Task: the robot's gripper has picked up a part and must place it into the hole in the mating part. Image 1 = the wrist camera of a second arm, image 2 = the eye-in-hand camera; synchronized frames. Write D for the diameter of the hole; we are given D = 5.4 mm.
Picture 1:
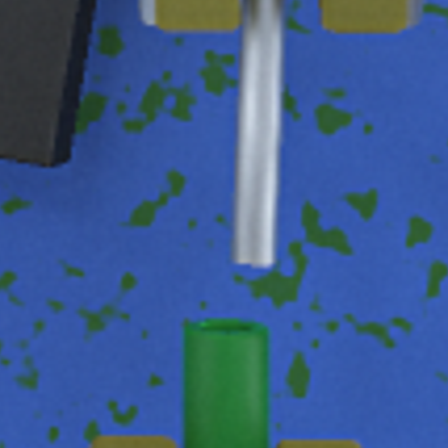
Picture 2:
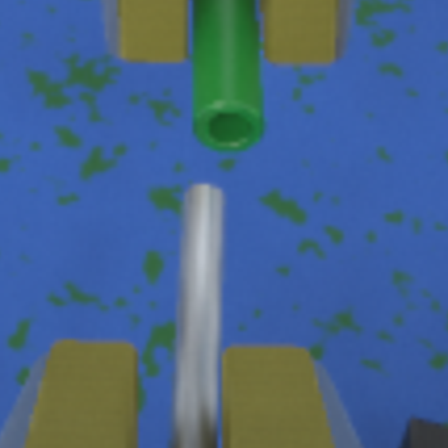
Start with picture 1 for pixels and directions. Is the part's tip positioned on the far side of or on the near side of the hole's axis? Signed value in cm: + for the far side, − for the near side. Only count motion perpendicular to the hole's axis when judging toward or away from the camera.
0.58
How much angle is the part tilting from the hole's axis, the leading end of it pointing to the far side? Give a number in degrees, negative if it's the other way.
0
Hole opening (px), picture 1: (226, 326)
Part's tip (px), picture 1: (253, 261)
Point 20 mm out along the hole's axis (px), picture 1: (226, 132)
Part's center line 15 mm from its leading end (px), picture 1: (259, 123)
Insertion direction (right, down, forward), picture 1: [-0.01, 0.99, -0.13]
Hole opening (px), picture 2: (228, 129)
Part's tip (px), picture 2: (204, 198)
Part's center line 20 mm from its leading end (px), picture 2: (197, 344)
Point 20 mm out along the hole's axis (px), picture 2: (233, 266)
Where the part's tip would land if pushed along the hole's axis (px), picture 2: (203, 161)
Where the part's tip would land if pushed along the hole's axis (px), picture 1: (253, 315)
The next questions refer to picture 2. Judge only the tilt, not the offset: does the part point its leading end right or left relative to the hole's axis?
Right
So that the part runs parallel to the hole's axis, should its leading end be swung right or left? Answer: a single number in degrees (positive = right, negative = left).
-3
